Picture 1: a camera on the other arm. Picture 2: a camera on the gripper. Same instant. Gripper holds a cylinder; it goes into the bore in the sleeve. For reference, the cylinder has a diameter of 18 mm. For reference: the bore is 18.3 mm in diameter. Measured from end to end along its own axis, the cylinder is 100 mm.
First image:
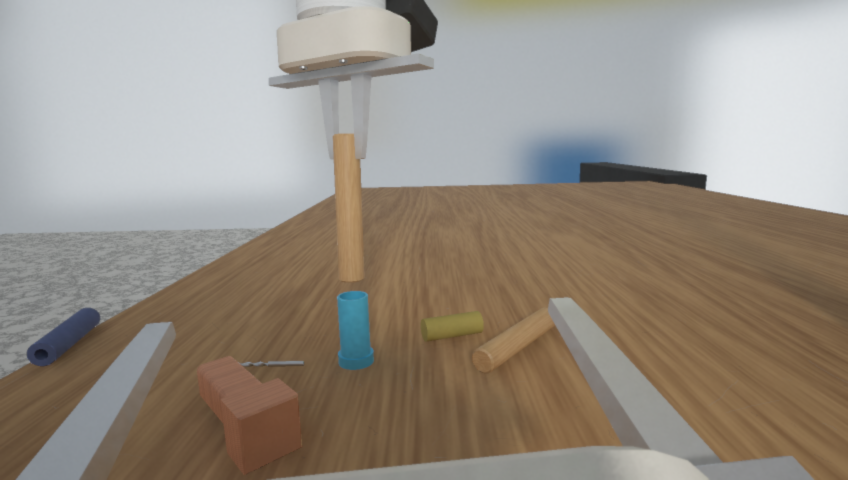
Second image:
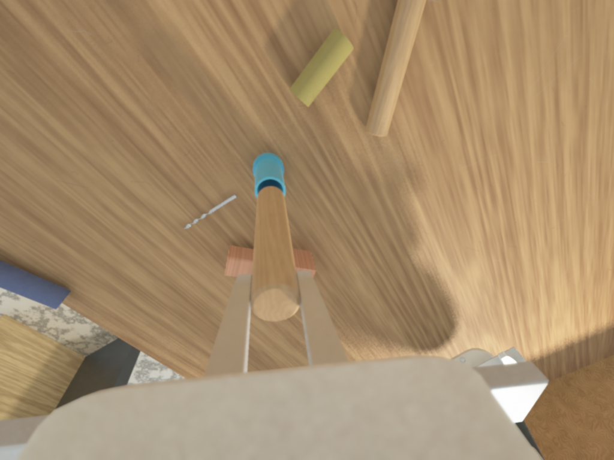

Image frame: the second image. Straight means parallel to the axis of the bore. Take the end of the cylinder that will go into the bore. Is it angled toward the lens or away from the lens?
Away from the lens

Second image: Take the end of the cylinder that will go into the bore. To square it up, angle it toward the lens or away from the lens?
Toward the lens

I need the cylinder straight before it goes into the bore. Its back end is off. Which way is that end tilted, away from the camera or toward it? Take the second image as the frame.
Toward the camera.
